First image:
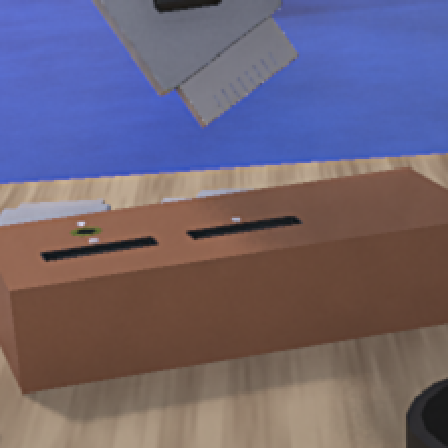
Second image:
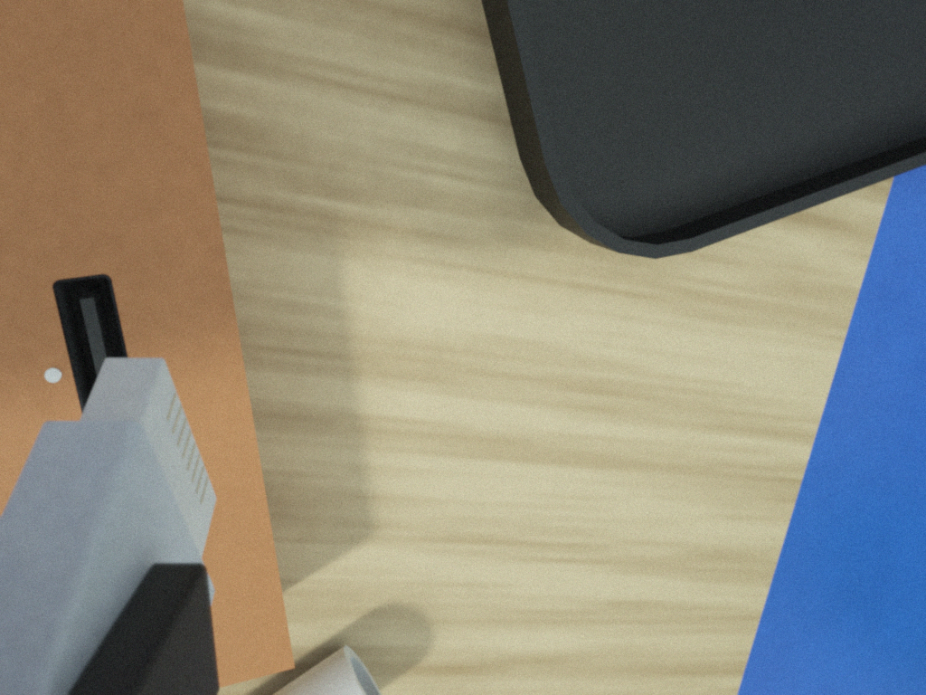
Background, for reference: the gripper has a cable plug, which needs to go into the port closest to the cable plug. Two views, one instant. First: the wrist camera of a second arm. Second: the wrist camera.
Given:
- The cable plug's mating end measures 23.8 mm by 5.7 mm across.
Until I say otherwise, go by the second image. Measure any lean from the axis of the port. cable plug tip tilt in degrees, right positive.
7
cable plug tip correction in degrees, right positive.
-7
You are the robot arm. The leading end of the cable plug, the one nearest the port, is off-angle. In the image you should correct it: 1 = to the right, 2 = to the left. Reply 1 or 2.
2
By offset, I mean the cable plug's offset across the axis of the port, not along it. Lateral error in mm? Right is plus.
9 mm
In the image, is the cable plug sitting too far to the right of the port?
Yes
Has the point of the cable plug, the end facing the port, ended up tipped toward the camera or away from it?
Toward the camera
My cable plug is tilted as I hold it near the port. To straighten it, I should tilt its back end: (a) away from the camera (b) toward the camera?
b
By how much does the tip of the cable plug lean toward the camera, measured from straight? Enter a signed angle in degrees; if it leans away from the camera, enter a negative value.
34°
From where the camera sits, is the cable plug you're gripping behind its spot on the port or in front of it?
In front
